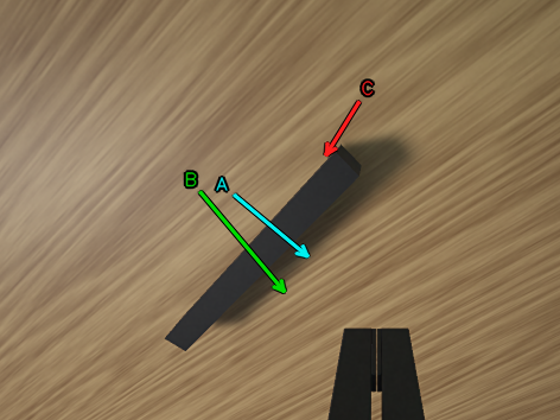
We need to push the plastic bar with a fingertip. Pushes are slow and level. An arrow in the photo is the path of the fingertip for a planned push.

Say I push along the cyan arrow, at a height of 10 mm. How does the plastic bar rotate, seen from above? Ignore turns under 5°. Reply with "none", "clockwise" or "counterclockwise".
clockwise
